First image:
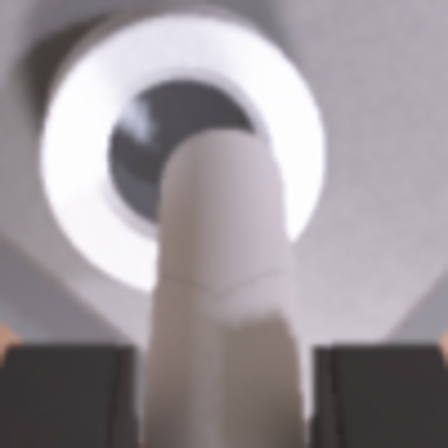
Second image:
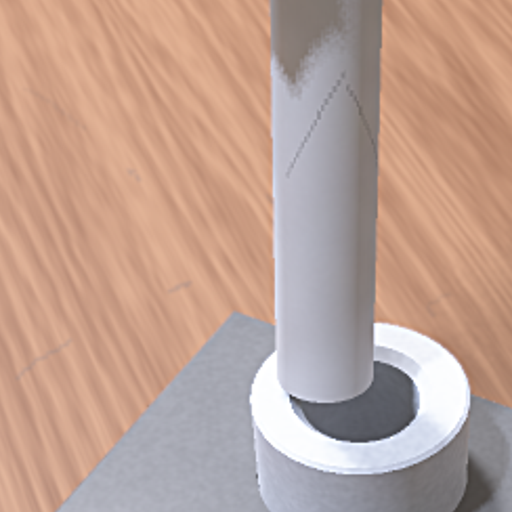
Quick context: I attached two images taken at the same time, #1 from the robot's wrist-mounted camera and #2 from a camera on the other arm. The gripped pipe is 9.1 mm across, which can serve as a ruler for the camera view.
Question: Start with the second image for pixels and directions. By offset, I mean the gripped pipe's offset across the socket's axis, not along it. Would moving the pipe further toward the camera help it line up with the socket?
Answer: Yes
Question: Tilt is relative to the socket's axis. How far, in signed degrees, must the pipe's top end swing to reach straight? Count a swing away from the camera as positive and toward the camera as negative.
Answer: -9°
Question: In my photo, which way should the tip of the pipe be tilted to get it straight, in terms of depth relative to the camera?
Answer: Away from the camera
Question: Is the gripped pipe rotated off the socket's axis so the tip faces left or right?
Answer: Left
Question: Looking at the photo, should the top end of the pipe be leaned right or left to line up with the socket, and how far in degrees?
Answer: Left, 2°
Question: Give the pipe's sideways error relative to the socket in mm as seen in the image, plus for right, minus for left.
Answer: -3.3 mm
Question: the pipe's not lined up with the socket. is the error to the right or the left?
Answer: to the left
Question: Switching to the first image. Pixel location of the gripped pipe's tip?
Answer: [224, 188]
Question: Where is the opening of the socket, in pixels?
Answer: [183, 157]
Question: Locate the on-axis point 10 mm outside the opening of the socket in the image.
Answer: [191, 183]
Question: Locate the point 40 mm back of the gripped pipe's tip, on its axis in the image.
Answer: [224, 428]
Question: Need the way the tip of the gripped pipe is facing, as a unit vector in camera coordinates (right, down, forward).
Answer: [0.00, -0.39, 0.92]
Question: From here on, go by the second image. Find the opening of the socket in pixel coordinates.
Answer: [360, 392]
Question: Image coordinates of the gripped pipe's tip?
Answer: [324, 375]
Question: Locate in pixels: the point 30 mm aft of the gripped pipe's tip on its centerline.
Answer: [326, 76]
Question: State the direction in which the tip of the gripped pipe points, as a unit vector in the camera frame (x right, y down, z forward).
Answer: [-0.02, 0.80, 0.60]
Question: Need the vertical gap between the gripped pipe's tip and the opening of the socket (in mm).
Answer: 0.9 mm
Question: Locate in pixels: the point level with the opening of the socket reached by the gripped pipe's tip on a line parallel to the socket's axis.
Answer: [325, 382]
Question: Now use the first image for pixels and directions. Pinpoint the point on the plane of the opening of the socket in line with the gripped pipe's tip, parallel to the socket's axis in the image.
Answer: [223, 186]
